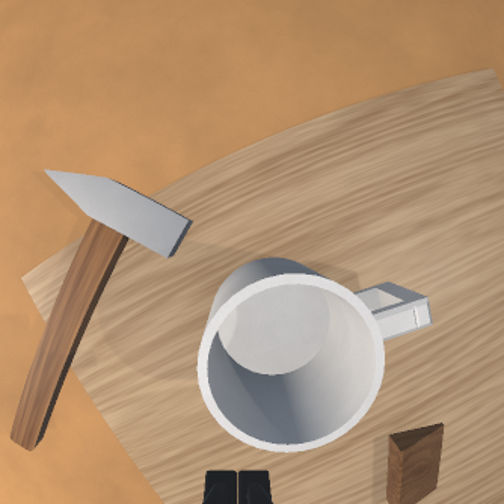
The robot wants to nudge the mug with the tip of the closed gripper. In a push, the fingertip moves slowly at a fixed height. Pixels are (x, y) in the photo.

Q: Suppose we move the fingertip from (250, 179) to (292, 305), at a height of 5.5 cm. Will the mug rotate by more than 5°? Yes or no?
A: No
